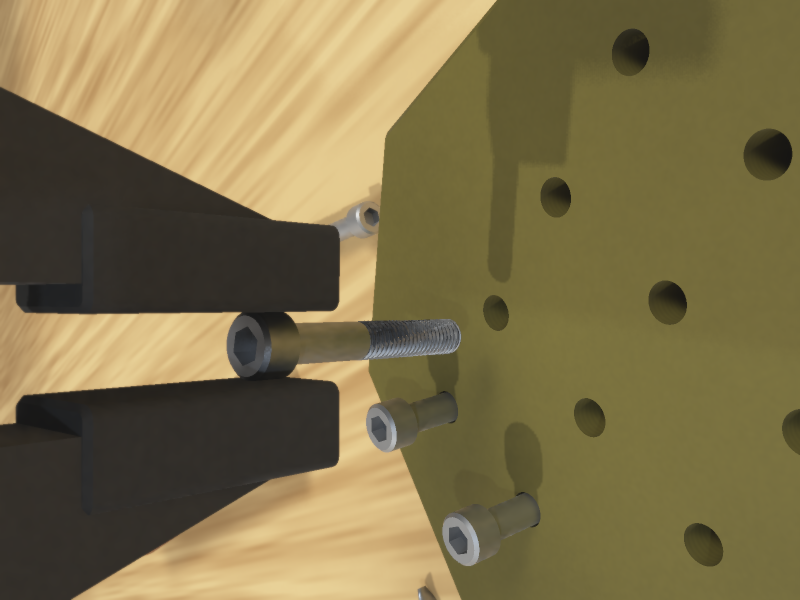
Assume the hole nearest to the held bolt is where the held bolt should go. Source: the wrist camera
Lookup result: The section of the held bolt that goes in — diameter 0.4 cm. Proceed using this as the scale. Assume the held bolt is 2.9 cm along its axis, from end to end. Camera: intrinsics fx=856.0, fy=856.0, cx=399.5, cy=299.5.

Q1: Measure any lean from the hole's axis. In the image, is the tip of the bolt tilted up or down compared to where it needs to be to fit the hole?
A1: down
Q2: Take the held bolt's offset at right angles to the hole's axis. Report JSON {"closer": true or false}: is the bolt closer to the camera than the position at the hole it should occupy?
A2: {"closer": true}
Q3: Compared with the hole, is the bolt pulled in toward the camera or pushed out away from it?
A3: Pulled in
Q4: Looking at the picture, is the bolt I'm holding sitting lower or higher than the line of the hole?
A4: lower
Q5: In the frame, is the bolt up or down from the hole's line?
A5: It's down from the line in the frame.
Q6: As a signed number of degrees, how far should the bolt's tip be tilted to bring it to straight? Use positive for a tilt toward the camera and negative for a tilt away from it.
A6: +13°
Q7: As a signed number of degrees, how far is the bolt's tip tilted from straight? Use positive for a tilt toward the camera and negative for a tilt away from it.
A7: -13°
